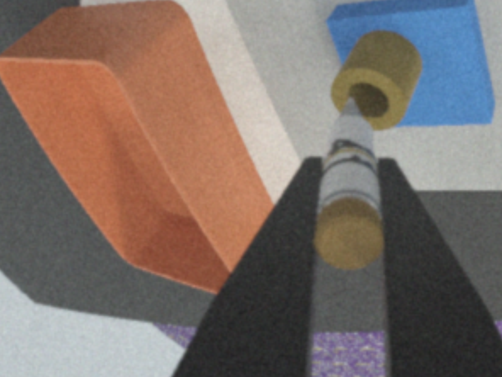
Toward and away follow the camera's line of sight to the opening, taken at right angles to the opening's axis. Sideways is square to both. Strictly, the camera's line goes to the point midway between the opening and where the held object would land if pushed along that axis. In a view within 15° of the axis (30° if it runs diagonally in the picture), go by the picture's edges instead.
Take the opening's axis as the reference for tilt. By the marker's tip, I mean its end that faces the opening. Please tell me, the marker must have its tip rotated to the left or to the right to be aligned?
To the right.
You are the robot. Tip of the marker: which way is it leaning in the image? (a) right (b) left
b
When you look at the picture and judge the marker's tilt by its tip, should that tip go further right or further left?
The tip should go further right.
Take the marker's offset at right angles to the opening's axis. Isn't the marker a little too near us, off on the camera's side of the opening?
Yes
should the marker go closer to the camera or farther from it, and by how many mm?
farther from the camera, 3 mm
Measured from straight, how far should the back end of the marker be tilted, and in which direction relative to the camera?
27°, away from the camera
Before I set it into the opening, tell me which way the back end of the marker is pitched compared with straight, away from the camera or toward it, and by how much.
Toward the camera by 27°
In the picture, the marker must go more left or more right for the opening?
More right
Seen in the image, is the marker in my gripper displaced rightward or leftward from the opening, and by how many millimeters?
Leftward, 6 mm
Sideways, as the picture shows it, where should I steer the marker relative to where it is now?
Further right
